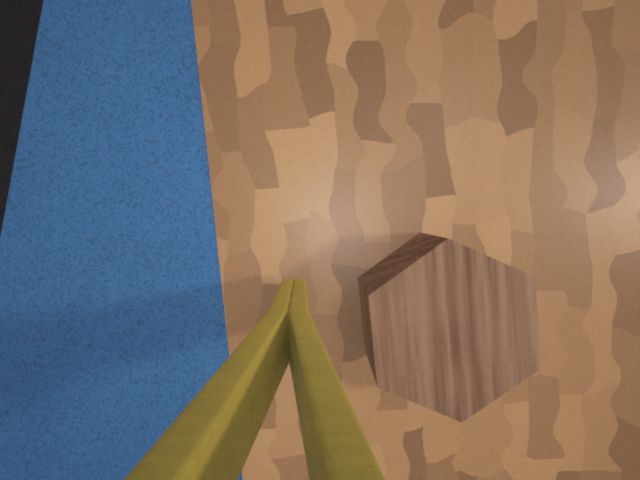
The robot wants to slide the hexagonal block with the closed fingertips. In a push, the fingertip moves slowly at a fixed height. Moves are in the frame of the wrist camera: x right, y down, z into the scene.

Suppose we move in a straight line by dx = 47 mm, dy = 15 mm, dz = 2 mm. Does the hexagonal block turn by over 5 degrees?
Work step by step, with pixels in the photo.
The push goes from (294, 303) to (400, 335).
In the photo, it goes mostly right.
The center of mass is at (439, 318). Projected to the push's height, it's at (433, 313).
The push's line passes below the center of mass.
Pushing right, below the center of mass, turns it counterclockwise.
Answer: Yes.
